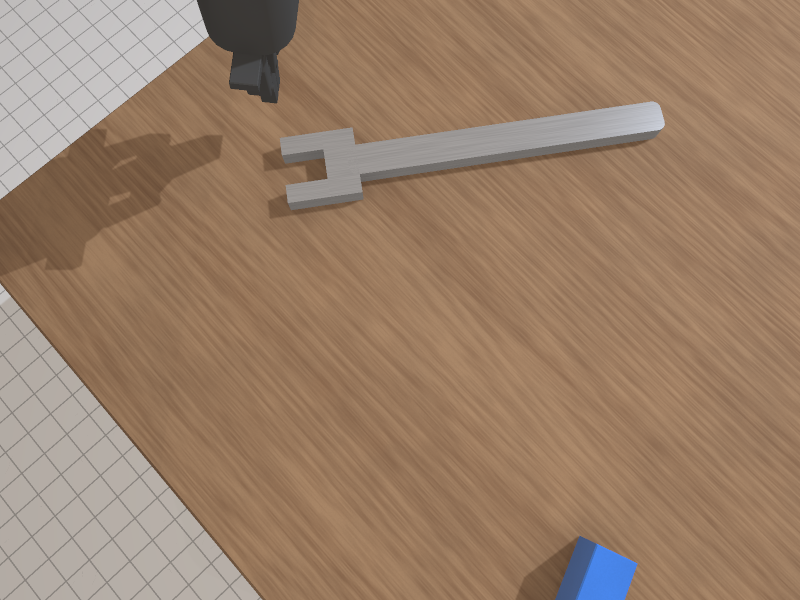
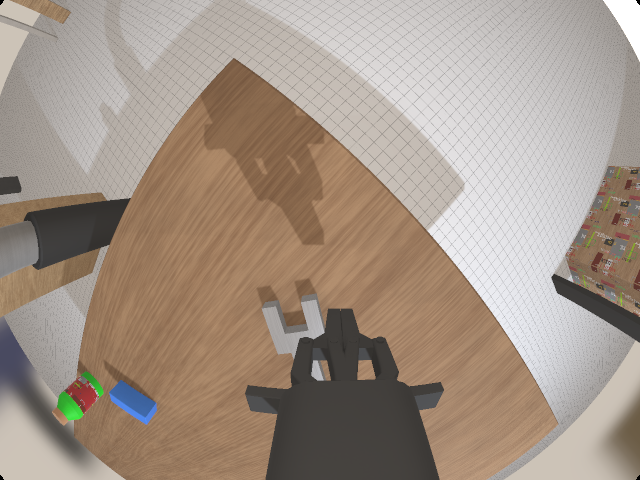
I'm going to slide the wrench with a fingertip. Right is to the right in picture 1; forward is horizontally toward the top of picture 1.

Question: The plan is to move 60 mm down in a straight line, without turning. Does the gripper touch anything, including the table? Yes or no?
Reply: Yes
